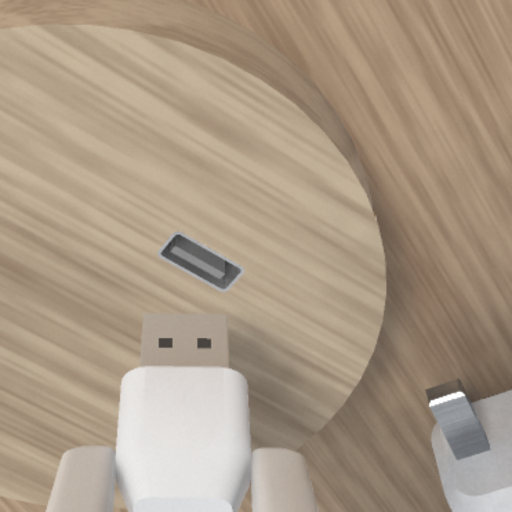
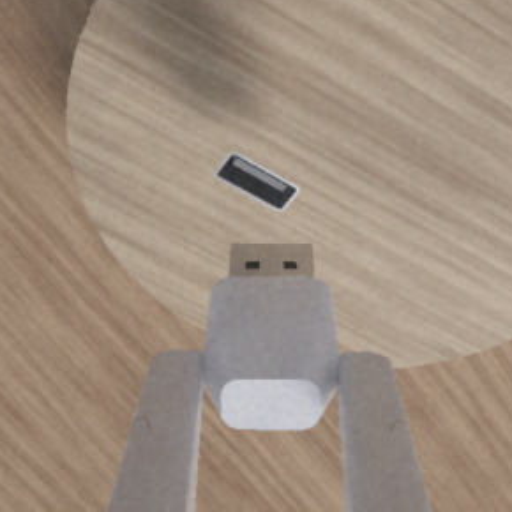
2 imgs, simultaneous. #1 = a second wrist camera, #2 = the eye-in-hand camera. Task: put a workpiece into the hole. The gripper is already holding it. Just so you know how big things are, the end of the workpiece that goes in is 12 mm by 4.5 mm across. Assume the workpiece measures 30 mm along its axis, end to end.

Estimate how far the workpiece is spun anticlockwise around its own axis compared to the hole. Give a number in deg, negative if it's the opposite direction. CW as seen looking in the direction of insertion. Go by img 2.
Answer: 34
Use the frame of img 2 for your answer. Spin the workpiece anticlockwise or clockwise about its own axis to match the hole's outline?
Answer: Clockwise
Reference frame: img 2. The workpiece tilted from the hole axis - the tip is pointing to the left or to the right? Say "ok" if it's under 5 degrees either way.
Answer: ok
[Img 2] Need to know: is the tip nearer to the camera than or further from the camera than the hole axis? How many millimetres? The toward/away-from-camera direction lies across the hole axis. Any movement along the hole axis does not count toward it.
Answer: 1.3 mm further
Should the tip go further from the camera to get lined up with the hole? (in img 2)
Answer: No
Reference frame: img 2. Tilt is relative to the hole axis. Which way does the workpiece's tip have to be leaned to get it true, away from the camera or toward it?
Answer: Toward
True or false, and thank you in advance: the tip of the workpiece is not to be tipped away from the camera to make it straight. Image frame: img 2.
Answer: True
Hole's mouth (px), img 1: (201, 262)
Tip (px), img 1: (185, 323)
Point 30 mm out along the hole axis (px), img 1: (200, 401)
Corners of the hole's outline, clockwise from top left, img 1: (177, 232), (242, 269), (224, 290), (159, 254)
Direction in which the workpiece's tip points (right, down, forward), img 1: [0.01, -0.56, 0.83]
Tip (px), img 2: (271, 255)
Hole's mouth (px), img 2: (257, 182)
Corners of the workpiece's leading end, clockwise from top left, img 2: (230, 242), (312, 242), (312, 269), (230, 268)
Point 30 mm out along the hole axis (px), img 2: (255, 316)
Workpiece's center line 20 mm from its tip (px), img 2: (270, 345)
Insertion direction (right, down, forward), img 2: [0.00, -0.44, 0.90]
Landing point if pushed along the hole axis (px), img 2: (270, 188)
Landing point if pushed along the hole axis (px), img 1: (187, 254)
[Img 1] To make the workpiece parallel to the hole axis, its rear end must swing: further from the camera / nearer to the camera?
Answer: Nearer
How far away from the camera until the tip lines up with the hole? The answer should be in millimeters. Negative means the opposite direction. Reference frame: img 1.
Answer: 1.3
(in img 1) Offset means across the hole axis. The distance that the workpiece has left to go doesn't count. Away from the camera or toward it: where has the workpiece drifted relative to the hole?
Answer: Toward it
